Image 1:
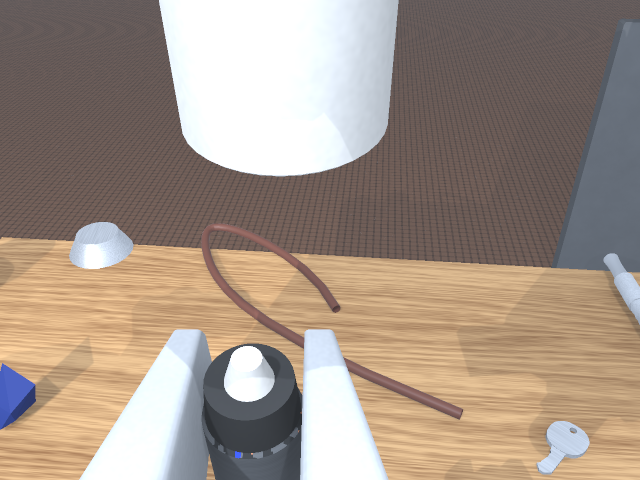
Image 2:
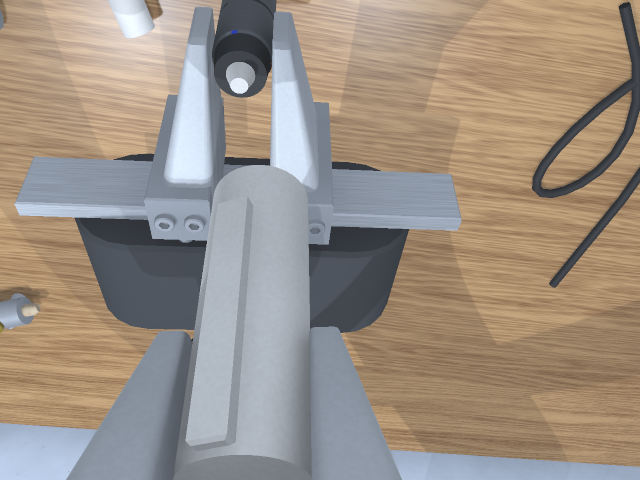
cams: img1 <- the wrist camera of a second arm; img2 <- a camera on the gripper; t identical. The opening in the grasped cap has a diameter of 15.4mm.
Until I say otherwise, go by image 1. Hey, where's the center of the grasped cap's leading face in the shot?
(285, 118)

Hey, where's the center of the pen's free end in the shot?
(246, 358)

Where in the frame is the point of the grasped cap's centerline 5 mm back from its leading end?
(283, 66)

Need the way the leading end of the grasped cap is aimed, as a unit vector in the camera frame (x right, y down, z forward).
[0.00, 0.74, 0.67]

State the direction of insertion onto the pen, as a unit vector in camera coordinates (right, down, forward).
[0.00, 0.74, 0.67]

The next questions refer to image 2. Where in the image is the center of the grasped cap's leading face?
(261, 200)

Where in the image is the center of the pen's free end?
(239, 85)

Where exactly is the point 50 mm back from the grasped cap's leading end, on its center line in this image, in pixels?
(245, 446)

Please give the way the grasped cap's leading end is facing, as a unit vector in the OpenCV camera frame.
[-0.03, -0.72, 0.69]

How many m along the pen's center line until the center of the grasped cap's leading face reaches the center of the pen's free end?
0.038 m

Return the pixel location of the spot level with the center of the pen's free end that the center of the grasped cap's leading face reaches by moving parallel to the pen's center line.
(267, 93)

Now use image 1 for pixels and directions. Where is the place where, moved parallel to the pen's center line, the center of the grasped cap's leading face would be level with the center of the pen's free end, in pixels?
(296, 369)

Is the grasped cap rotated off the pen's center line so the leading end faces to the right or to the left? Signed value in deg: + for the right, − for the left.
0

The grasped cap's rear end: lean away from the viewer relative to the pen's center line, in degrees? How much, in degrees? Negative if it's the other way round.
0

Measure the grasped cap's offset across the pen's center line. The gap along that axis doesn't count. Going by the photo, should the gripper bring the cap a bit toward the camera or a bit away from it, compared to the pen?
A bit away from the camera, 3 mm.

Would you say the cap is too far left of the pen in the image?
No

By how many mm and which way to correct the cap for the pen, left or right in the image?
6 mm left

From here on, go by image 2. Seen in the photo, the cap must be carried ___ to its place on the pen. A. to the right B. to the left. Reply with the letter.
B

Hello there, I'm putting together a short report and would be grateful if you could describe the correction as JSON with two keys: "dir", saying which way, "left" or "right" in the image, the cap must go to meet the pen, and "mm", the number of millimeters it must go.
{"dir": "left", "mm": 7}
